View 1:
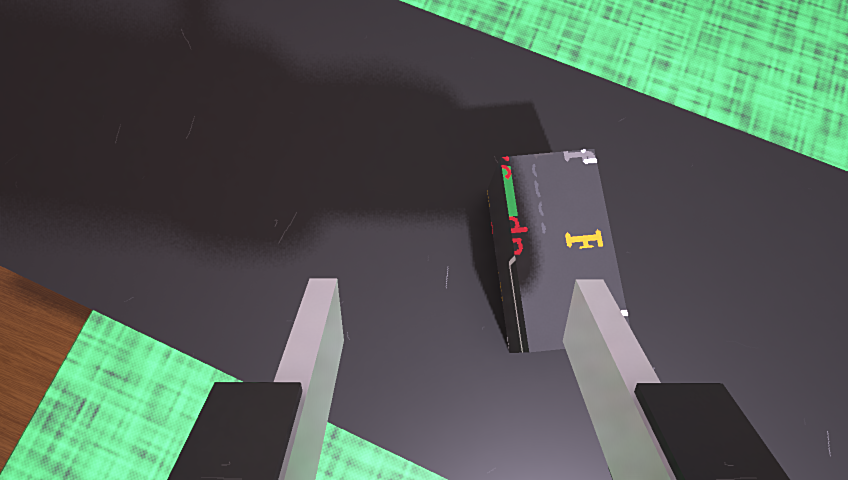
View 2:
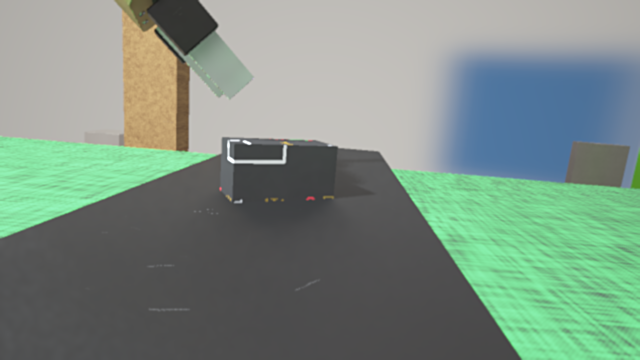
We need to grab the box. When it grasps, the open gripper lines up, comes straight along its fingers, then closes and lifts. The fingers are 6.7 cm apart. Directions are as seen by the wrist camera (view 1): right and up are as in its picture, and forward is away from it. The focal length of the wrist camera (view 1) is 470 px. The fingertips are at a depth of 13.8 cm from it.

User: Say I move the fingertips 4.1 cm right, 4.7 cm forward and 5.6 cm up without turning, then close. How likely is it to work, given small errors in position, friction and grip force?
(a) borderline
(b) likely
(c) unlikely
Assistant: b

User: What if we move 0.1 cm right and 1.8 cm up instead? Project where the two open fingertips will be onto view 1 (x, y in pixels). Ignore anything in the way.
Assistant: (344, 247) and (572, 248)

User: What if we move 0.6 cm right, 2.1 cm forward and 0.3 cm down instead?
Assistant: (369, 308) and (566, 309)

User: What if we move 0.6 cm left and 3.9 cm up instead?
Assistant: (319, 177) and (547, 178)

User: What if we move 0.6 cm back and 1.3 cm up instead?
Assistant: (337, 268) and (574, 269)

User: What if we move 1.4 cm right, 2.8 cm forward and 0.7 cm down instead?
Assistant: (395, 318) and (584, 319)

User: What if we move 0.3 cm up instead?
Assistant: (340, 300) and (568, 301)

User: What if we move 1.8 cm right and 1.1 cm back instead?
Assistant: (400, 316) and (648, 317)

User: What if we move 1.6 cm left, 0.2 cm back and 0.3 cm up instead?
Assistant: (284, 300) and (516, 301)
